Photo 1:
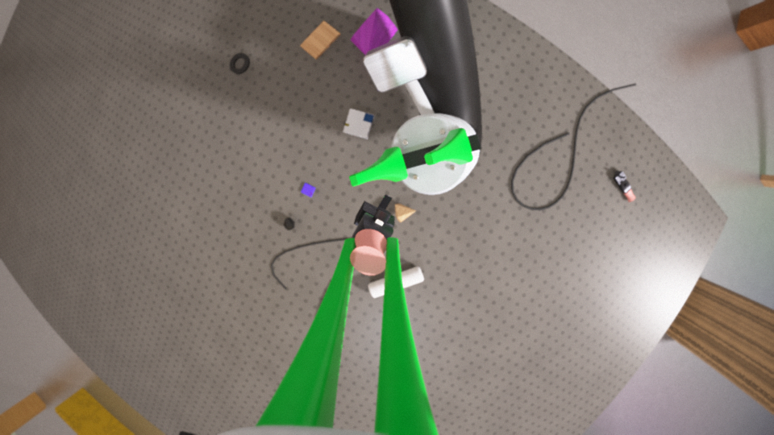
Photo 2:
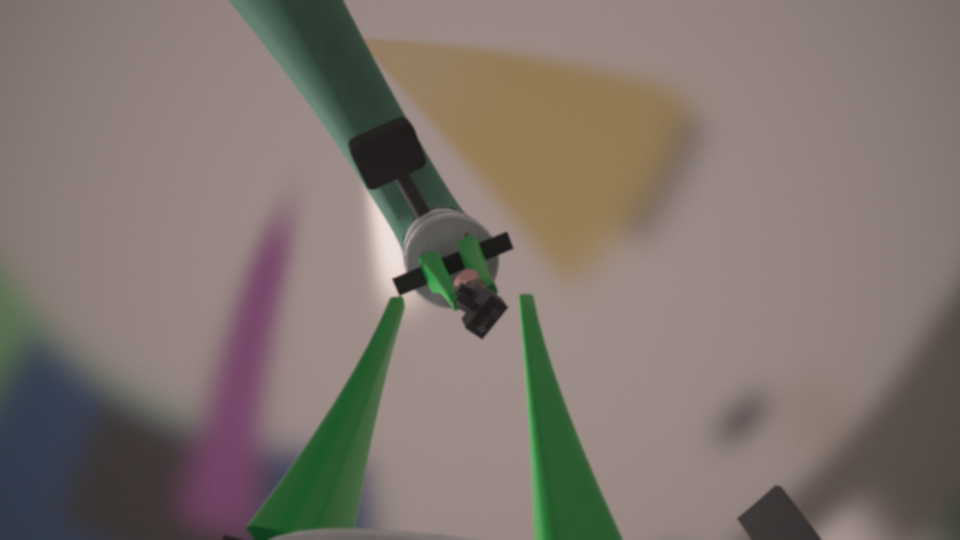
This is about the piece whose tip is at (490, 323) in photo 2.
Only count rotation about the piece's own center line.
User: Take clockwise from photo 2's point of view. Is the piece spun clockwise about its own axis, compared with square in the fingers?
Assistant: No

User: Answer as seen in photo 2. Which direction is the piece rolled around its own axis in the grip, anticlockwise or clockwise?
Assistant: Anticlockwise

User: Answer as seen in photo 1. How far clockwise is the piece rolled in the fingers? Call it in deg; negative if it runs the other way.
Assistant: 31

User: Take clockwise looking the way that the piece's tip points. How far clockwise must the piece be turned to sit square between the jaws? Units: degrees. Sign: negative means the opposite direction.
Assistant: -31
